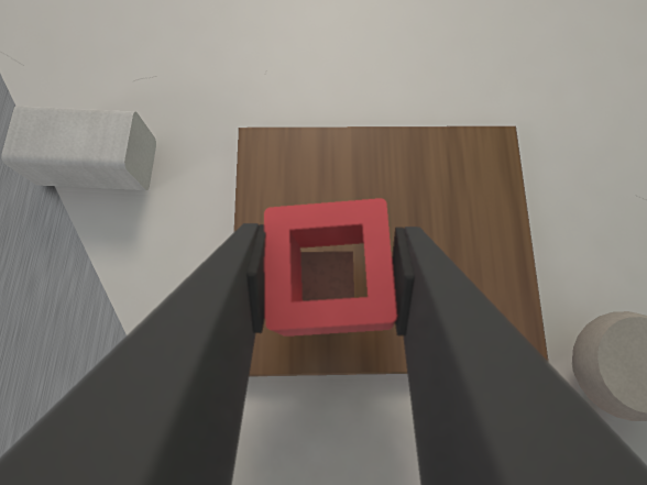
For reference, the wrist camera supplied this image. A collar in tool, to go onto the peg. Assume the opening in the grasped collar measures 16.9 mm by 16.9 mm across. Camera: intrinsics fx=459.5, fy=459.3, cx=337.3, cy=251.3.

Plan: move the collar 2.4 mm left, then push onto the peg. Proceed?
Not yet. Swing the collar's top 6° right, pivoting on its bottom. Turn it 2° clockwise, as seen from its top. Then make that move, and guide it straight on.
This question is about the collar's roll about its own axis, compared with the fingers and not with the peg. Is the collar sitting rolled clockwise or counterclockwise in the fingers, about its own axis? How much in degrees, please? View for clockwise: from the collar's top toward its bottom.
Counterclockwise, 4°
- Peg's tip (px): x=324, y=279
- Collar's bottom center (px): x=334, y=277
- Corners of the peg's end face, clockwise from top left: x=295, y=251, x=353, y=251, x=354, y=308, x=295, y=309
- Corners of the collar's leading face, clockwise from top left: x=278, y=229, x=385, y=220, x=394, y=329, x=280, y=336
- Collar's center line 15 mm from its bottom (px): x=328, y=263
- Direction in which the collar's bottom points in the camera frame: [0.08, 0.26, 0.96]
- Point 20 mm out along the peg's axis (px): x=324, y=260
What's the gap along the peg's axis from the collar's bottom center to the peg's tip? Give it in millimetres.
Can't tell exactly from nearly end-on: about 0 to 6 mm. A look from the side would settle it.
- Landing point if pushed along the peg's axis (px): x=334, y=278
